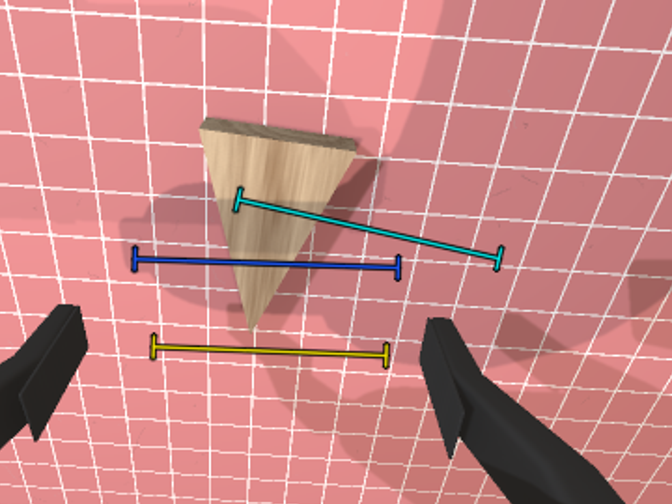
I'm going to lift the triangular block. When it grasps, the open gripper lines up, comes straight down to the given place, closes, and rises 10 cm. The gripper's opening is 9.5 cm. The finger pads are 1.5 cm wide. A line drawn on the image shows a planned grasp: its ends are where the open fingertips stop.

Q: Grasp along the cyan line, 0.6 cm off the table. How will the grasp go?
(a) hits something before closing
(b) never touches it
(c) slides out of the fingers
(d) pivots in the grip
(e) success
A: a
